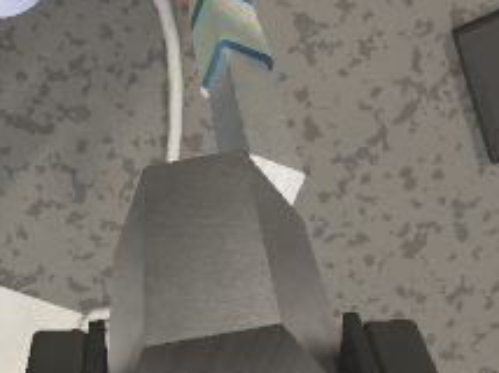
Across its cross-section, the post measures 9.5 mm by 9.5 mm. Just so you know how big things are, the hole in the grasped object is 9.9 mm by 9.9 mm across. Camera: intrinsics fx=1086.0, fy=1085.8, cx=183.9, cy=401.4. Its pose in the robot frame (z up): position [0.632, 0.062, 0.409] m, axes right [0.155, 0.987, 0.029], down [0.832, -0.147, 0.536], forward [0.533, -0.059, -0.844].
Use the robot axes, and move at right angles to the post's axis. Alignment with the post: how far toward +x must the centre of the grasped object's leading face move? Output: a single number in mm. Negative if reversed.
10

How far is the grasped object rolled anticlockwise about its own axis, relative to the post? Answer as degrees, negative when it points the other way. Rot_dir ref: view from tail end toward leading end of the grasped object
1.3

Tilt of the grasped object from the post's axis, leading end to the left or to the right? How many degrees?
0.0°

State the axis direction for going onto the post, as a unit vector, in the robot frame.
[0.00, 0.00, -1.00]

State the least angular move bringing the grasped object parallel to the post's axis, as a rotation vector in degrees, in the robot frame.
[0, 0, 0]

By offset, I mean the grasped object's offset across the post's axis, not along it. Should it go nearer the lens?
No

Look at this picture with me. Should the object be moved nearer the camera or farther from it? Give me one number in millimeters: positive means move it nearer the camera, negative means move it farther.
-11 mm
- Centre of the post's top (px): x=265, y=191
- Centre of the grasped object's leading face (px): x=207, y=235
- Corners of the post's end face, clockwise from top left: x=248, y=153, x=306, y=174, x=281, y=228, x=225, y=208
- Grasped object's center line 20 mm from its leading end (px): x=216, y=312
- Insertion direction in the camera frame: [-0.03, -0.54, 0.84]
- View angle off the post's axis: 22.2°
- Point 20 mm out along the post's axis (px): x=278, y=245
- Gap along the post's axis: 36 mm
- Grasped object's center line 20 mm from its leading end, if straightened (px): x=216, y=312
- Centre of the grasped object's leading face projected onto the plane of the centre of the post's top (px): x=196, y=137
